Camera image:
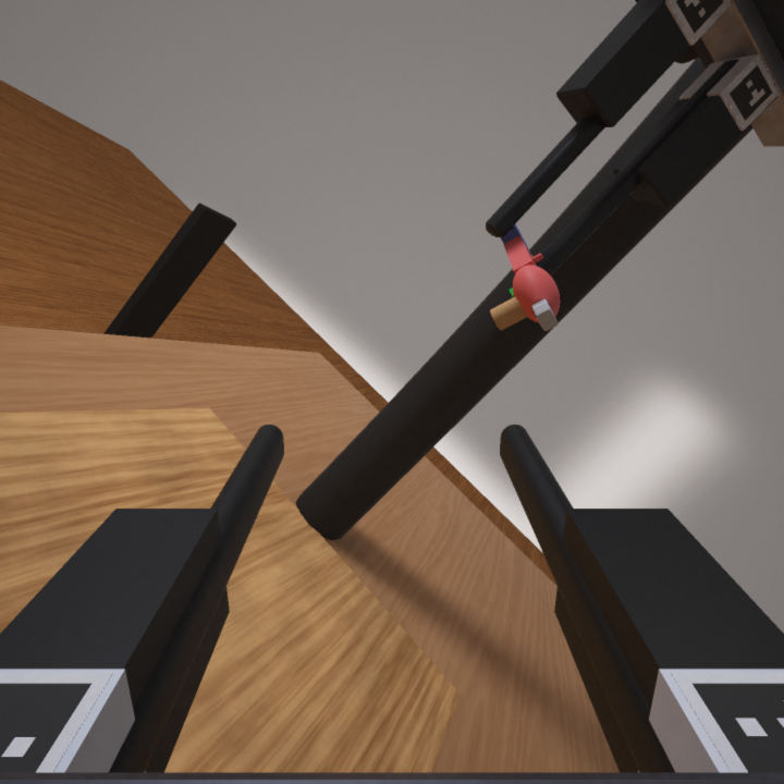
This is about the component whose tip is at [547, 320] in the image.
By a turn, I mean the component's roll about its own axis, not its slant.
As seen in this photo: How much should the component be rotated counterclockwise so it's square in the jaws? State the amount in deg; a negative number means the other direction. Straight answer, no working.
12
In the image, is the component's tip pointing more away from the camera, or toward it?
toward
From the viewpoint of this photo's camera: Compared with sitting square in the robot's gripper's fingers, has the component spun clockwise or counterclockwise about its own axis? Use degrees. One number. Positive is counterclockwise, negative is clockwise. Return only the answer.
-12
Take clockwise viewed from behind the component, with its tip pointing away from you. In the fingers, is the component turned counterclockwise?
yes
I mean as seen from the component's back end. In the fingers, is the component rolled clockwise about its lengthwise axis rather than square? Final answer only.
no
